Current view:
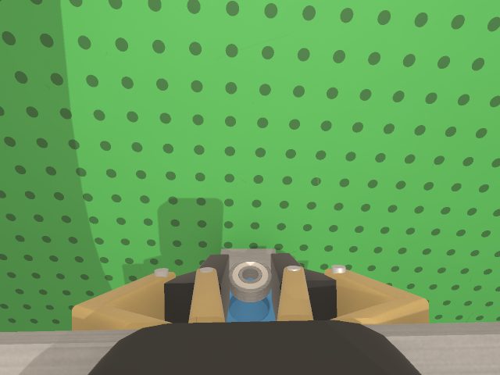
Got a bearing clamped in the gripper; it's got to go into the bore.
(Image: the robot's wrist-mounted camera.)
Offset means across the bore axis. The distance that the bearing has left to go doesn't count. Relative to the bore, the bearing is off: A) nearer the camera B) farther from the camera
A
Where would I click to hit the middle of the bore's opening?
(249, 304)
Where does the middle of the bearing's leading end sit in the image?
(250, 284)
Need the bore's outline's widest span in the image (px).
41
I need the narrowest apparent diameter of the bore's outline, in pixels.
34
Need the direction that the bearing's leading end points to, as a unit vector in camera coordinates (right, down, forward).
[0.00, 0.87, 0.49]
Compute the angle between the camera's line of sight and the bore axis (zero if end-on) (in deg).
38
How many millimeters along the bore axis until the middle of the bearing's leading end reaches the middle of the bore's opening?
16 mm
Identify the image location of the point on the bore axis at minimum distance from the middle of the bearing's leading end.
(249, 280)
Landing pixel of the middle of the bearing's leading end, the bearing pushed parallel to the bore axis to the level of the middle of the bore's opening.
(249, 308)
